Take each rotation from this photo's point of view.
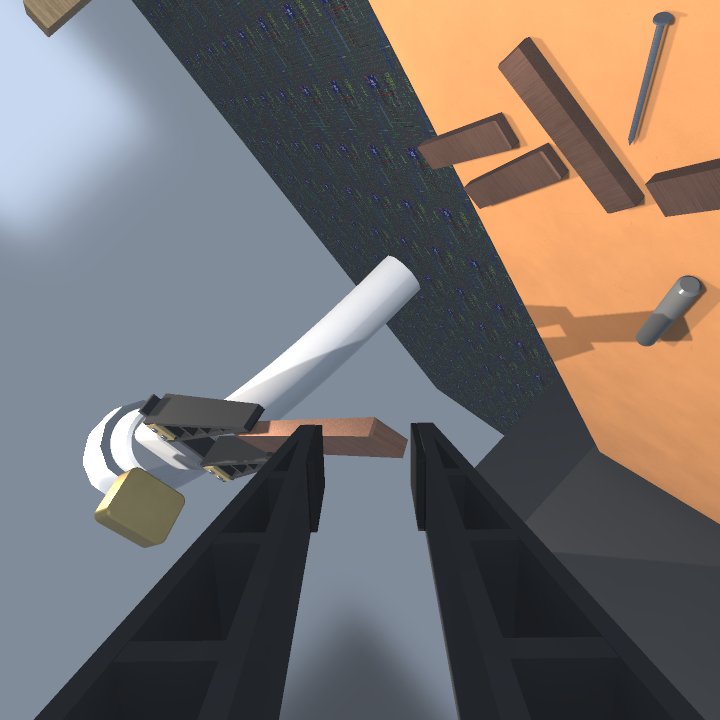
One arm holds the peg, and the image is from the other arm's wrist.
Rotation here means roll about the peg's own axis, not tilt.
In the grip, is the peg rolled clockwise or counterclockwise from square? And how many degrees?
Counterclockwise, 11 deg
